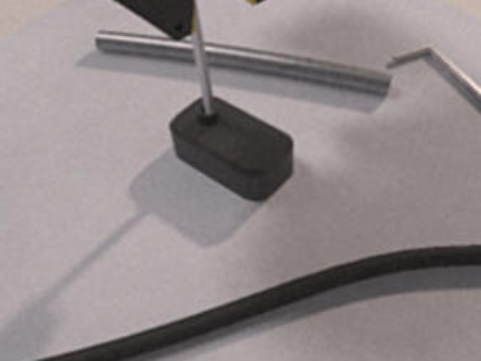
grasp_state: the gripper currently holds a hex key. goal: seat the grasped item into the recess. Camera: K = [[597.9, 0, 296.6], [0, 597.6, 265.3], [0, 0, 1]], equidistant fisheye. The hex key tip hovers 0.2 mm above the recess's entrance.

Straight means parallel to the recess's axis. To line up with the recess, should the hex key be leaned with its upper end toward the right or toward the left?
Its upper end should be leaned toward the right.
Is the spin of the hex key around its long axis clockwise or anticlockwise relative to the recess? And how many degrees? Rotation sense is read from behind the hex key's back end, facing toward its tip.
Hard to tell from this view: somewhere between 36.0° clockwise and 13.0° anticlockwise. I'd look again from closer, or from another side.
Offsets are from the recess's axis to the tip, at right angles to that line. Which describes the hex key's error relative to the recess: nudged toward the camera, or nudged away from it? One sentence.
It's nudged toward the camera.
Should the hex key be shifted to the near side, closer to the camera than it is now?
No
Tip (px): [210, 111]
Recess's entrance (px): [207, 108]
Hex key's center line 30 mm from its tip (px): [197, 39]
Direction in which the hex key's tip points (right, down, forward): [0.03, 0.53, 0.85]
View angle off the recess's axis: 48.4°
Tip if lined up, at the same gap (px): [207, 107]
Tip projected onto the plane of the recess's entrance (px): [210, 111]
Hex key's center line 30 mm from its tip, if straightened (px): [200, 38]
